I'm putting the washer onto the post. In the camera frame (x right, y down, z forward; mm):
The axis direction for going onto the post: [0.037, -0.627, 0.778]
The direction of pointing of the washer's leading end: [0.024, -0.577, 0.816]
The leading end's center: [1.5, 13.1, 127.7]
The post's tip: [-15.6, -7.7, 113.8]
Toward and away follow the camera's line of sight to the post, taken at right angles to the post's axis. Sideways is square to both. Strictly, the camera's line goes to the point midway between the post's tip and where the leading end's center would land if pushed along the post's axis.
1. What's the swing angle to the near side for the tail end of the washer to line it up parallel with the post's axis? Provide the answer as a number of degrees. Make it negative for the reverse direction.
-3.7
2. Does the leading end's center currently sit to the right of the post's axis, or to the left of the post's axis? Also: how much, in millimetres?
20 mm right
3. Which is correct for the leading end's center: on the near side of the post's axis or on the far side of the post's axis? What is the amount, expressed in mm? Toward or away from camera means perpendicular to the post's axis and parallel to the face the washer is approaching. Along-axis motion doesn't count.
22 mm to the far side
